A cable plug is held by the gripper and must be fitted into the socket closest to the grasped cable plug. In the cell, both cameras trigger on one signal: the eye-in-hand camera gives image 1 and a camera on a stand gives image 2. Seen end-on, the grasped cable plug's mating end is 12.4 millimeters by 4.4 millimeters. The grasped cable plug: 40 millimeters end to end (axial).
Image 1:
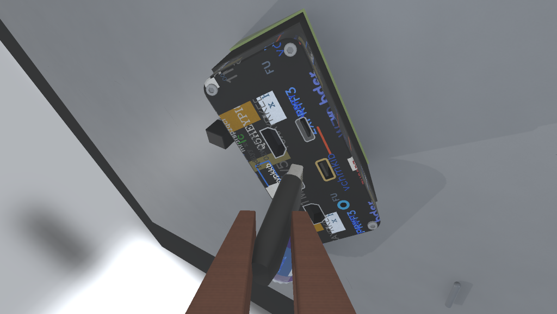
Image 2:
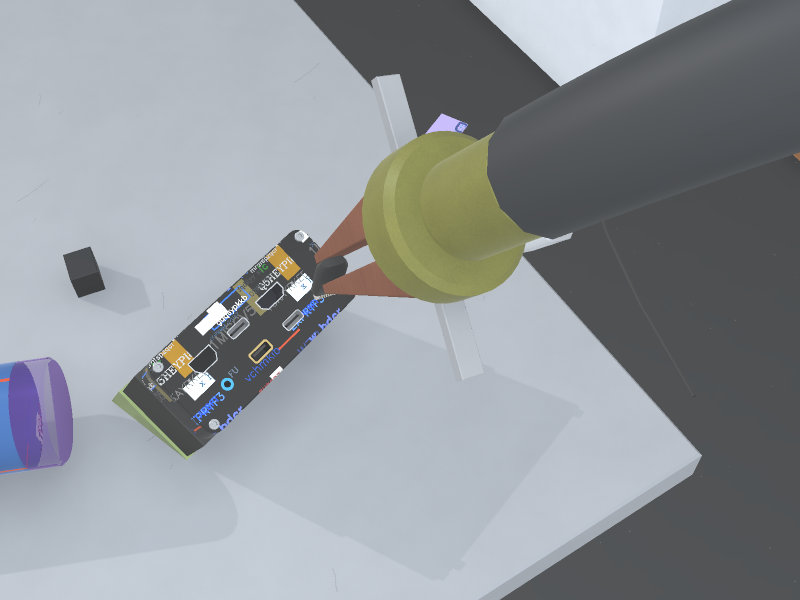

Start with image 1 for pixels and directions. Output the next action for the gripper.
Tilt the cable plug's back end 11° right and 9° towards the camera, pivoting on its tip. Turn it 28° counterclockwise, as seen from its back end. Shift the cable plug 2 mm right and 4 mm away from the camera. Then slide it straight in.
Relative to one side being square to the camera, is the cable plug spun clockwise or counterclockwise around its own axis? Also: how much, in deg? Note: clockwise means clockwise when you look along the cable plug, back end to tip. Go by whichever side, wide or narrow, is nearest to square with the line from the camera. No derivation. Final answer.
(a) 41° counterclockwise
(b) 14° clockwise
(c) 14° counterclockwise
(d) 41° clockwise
c
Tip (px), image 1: (297, 176)
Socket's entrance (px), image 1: (305, 129)
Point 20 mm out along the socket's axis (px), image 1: (304, 149)
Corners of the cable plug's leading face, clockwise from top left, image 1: (291, 163), (303, 165), (302, 189), (291, 187)
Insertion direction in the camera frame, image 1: [0.11, -0.52, 0.85]
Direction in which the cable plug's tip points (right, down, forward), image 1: [0.30, -0.62, 0.73]
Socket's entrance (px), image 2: (293, 320)
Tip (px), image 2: (324, 293)
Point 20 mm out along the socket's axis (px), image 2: (303, 311)
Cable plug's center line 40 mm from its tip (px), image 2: (333, 261)
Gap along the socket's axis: 48 mm
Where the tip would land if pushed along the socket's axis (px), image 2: (298, 315)
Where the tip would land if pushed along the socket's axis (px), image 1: (302, 122)
